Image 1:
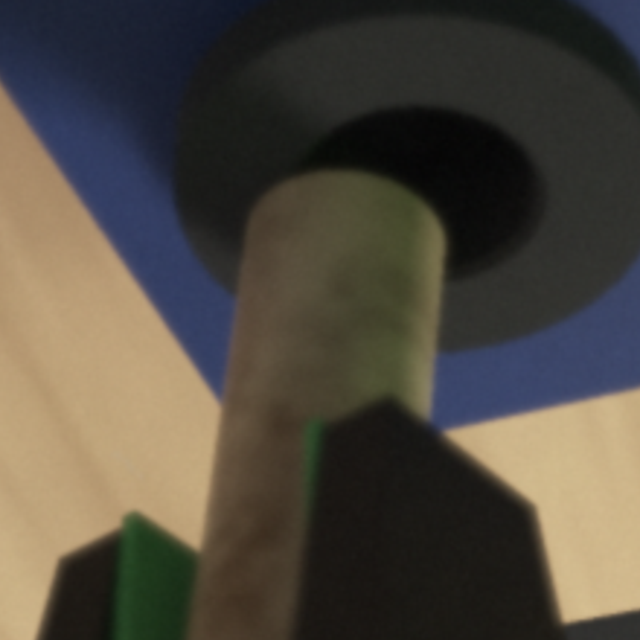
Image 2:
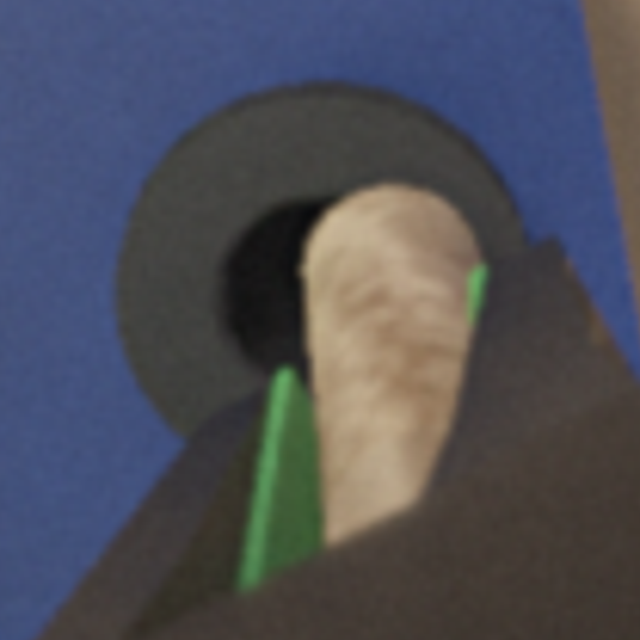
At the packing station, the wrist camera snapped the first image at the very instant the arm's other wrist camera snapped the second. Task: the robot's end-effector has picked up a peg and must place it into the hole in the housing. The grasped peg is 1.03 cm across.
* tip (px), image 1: (345, 241)
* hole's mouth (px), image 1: (416, 199)
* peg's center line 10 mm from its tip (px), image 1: (328, 389)
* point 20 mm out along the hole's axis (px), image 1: (414, 514)
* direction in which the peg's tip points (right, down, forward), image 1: [0.09, -0.82, 0.56]
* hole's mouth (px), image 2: (324, 299)
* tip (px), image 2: (392, 269)
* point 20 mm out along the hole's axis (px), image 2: (314, 434)
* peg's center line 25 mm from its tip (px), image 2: (425, 450)
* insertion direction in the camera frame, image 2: [-0.03, -0.26, 0.97]
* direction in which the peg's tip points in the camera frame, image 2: [-0.09, -0.28, 0.96]
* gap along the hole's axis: 0.5 mm
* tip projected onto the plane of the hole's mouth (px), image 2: (392, 266)
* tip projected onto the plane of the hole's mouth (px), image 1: (345, 234)

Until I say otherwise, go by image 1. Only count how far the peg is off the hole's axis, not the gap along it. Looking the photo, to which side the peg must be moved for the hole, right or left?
Right

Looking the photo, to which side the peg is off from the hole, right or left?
Left

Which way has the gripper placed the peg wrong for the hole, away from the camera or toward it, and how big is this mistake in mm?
Away from the camera, 2.7 mm.

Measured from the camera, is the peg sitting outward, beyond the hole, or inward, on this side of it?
Outward

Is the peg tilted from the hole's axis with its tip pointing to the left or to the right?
right

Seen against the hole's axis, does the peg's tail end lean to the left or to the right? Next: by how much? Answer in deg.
left, 4 degrees

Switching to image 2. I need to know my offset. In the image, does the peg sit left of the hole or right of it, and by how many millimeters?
Right of it, 4.0 mm
